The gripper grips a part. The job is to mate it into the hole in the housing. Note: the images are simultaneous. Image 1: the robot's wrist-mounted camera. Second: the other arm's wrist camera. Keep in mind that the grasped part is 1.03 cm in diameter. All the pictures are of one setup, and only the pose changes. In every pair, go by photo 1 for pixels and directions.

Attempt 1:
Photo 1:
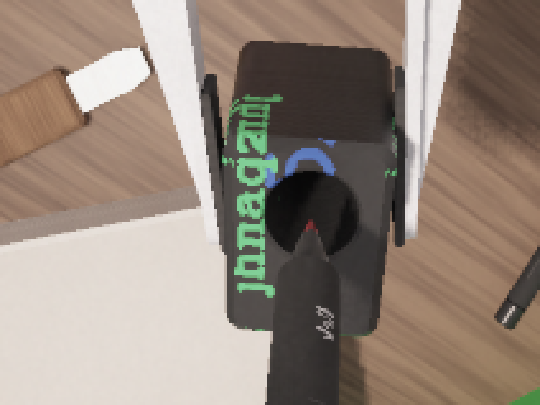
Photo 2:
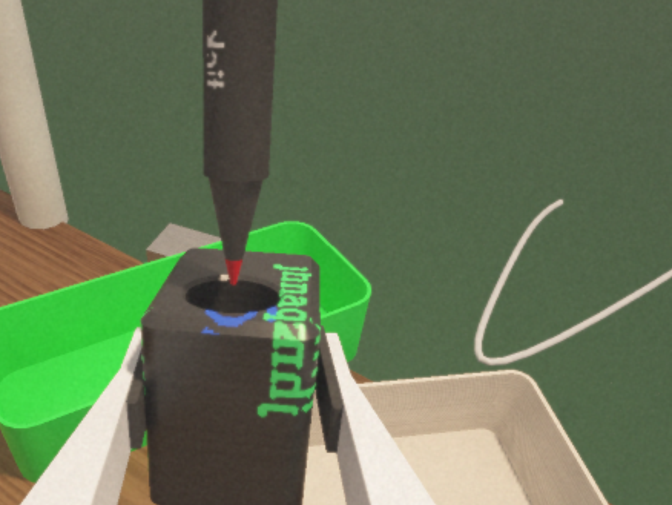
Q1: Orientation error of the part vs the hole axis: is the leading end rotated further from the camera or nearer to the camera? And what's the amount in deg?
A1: 0°
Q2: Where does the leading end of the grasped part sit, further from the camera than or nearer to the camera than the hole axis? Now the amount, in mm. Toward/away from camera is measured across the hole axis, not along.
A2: 0 mm
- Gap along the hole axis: 2 mm

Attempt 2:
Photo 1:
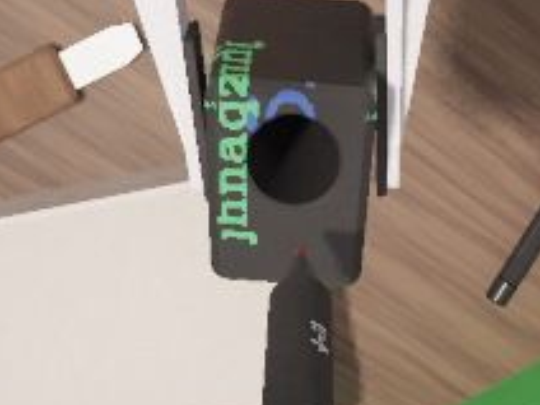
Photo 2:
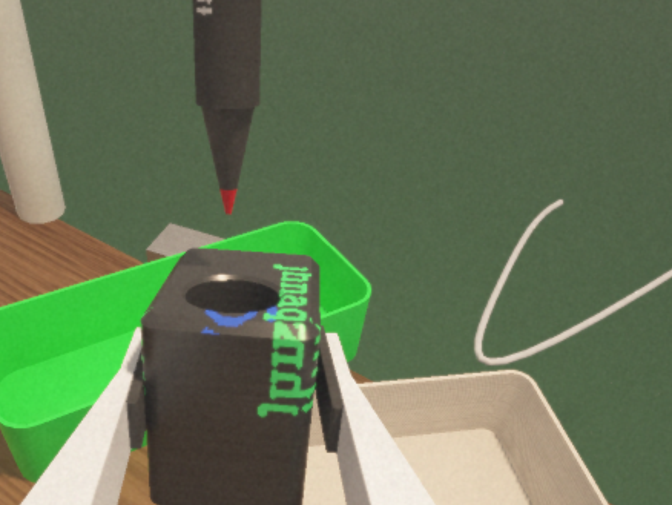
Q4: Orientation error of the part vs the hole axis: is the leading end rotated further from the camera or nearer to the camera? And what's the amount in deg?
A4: 4° further
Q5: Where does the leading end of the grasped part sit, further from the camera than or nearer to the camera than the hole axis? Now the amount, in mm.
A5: 10 mm further
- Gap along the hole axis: 11 mm
